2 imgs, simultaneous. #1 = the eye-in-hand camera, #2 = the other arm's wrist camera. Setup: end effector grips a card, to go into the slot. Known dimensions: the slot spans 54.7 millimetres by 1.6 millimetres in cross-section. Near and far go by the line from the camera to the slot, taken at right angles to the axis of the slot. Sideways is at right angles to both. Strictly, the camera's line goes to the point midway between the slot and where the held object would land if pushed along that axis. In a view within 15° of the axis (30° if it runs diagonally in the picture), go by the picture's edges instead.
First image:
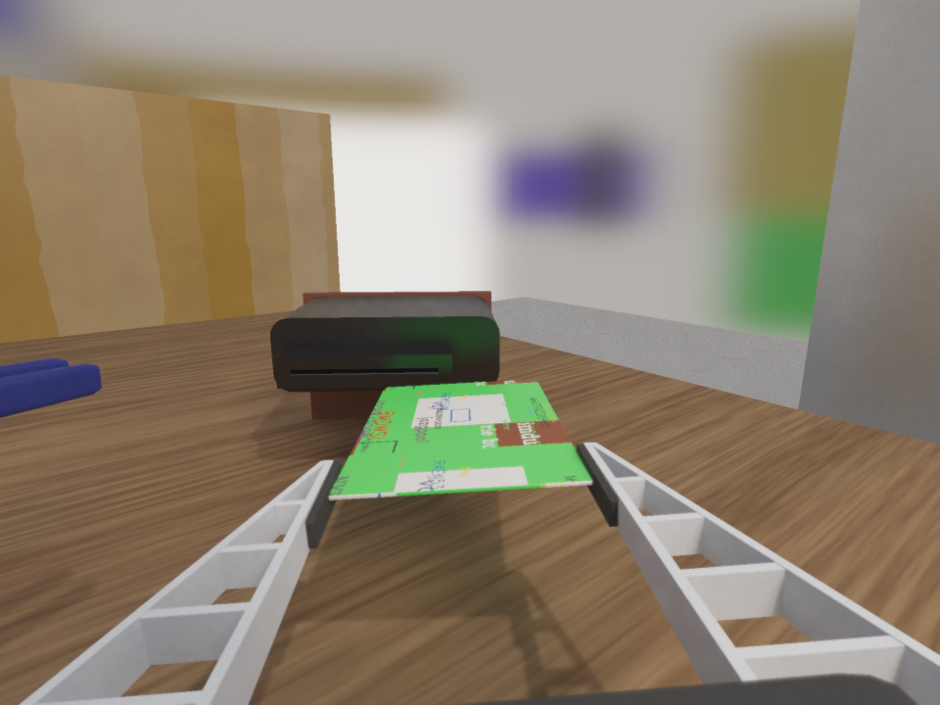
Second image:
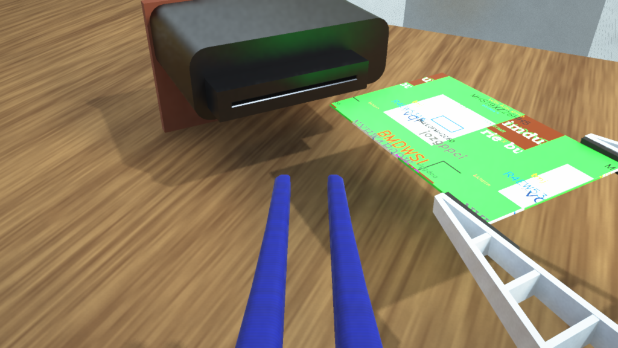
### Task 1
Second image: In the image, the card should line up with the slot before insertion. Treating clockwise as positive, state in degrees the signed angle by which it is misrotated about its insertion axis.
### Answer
-2.9°
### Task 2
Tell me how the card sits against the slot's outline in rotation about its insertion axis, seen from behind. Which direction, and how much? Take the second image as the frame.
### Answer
Counterclockwise, 2.9 degrees
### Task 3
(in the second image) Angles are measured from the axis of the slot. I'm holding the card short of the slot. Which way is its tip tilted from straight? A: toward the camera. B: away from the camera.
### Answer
B
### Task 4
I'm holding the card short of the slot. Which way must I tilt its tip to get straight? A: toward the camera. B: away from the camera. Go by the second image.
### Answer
A
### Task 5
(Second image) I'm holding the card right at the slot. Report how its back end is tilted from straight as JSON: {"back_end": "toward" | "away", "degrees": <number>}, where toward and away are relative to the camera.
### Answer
{"back_end": "toward", "degrees": 3.0}
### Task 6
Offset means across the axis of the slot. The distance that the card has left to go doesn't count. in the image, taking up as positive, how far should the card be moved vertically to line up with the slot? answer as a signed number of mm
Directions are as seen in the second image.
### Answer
-22.0 mm
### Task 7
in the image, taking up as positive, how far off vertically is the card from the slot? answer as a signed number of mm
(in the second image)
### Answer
+22.0 mm
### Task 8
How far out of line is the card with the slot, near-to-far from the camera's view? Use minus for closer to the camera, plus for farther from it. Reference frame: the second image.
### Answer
+28.0 mm
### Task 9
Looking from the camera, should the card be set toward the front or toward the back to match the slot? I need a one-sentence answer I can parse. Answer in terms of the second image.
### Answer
It should be set toward the front.
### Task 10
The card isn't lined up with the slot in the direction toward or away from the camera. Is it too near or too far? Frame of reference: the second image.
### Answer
Too far
